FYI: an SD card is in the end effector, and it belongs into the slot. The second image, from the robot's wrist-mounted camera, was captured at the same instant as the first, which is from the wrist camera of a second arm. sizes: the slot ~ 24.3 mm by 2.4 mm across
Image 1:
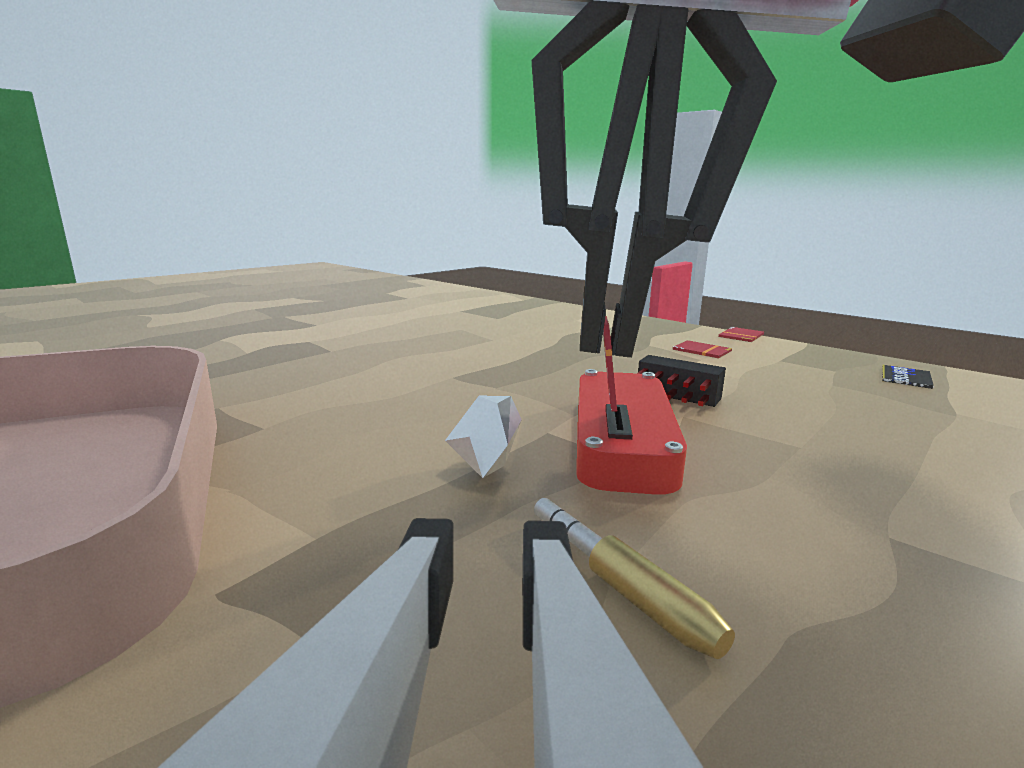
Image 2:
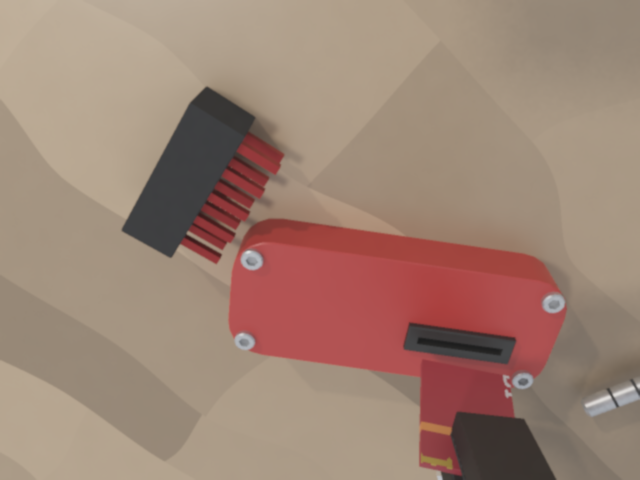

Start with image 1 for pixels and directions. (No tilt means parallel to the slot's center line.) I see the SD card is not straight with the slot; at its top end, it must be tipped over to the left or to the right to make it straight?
It must be tipped to the right.
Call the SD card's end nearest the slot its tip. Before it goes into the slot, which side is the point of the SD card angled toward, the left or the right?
It's angled toward the right.
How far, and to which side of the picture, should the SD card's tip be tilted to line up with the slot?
9.3° to the left
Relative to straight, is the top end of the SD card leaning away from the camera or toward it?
It leans 4.0 degrees away from the camera.
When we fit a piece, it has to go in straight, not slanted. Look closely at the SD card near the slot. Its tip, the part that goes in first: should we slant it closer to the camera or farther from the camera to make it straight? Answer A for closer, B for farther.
B
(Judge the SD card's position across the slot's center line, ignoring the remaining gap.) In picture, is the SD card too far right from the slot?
No
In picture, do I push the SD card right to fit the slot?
Yes
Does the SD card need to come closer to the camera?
No.
